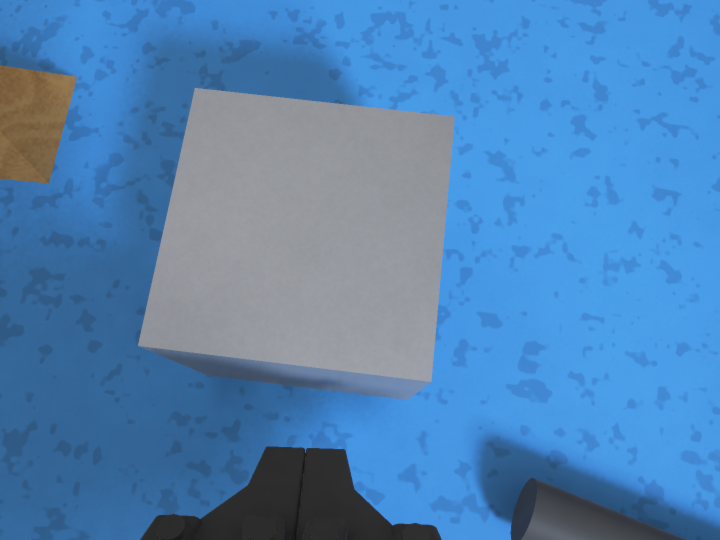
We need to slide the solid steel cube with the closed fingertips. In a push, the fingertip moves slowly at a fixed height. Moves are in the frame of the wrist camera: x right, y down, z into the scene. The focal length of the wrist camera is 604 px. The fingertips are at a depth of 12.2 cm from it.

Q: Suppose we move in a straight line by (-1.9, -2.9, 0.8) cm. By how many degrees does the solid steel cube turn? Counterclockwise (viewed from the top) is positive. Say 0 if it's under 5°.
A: -19

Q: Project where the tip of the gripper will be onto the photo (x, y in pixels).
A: (224, 330)

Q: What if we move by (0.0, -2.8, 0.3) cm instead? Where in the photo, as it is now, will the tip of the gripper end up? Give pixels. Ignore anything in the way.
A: (308, 341)
